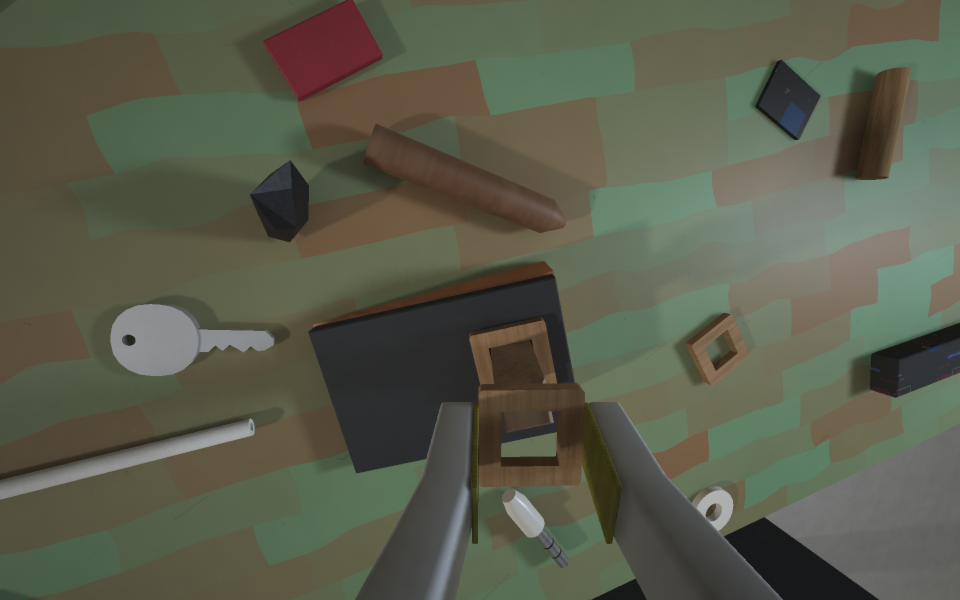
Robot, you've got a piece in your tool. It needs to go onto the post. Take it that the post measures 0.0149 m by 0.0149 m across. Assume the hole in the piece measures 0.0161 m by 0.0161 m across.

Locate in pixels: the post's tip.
(524,407)
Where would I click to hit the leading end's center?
(528,430)
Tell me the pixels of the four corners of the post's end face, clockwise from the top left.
(498,392), (542,383), (550,422), (507,431)
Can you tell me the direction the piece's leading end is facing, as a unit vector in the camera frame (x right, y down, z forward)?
[-0.02, -0.19, 0.98]
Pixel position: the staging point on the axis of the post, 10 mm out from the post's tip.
(529,425)
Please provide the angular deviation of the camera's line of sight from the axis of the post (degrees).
28.9°
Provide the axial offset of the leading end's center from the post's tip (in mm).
5.3 mm
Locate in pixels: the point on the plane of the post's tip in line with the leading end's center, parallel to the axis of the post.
(526,420)
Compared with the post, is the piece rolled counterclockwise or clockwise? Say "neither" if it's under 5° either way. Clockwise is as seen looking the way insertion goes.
Clockwise
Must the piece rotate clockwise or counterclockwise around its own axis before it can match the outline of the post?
Counterclockwise
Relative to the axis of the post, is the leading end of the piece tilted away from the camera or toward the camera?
Away
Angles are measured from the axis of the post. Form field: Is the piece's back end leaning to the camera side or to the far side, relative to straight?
The back end leans 2.5° to the camera side.
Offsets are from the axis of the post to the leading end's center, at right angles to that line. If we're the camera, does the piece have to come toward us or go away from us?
toward us
